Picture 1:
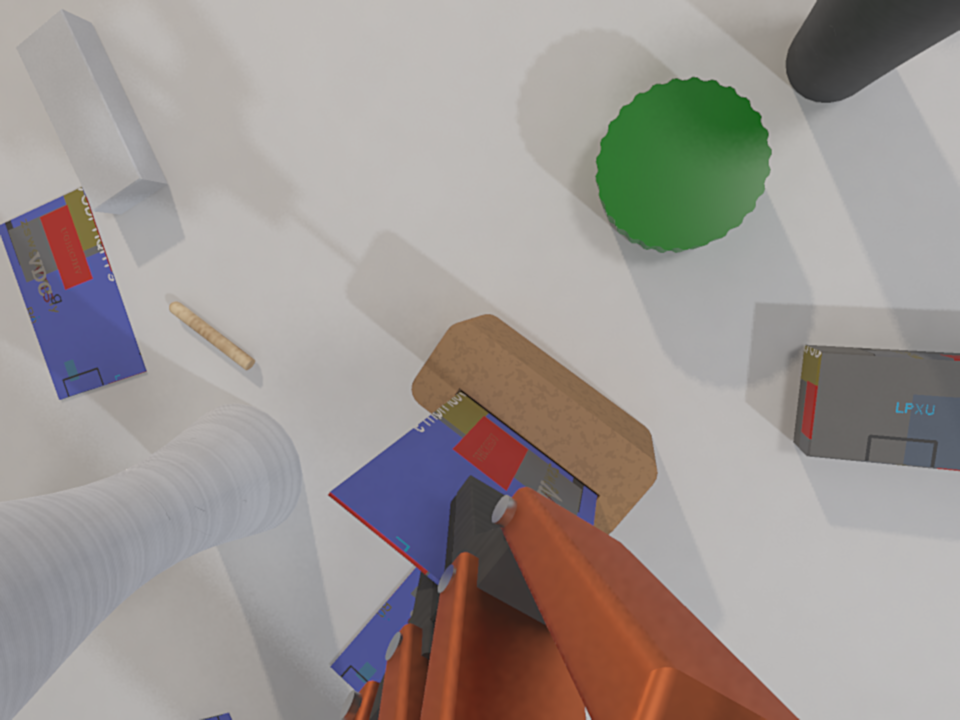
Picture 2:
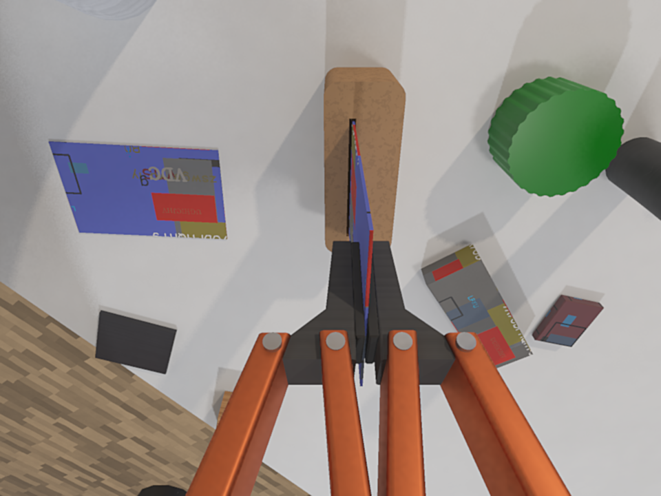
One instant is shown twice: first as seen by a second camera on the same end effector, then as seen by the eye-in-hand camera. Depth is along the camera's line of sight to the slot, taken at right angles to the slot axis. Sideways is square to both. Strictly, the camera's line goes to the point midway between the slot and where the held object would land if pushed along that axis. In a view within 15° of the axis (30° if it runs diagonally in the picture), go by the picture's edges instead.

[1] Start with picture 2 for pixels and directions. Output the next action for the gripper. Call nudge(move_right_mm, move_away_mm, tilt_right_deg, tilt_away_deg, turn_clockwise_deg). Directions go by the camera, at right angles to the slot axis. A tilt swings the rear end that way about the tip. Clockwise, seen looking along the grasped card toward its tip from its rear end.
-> nudge(-0.3, -0.1, 0, 0, 0)
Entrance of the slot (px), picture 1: [526, 444]
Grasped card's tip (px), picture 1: [526, 443]
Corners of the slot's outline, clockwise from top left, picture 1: [459, 387], [600, 495], [595, 502], [454, 394]
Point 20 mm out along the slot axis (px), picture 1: [514, 464]
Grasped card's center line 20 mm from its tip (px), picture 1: [515, 464]
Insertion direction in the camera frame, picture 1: [0.24, -0.14, 0.96]
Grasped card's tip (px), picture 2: [351, 183]
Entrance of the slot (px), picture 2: [350, 182]
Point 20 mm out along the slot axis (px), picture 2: [352, 202]
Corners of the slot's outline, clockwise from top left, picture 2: [349, 118], [356, 118], [352, 236], [346, 236]
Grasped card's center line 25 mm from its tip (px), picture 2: [354, 209]
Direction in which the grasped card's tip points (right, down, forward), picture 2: [0.00, -0.54, 0.84]
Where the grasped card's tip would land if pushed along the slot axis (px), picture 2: [351, 182]
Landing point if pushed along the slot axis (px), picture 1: [527, 443]
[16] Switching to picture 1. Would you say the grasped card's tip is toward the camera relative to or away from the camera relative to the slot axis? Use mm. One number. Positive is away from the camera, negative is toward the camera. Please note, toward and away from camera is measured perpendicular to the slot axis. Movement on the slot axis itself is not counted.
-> -0.3
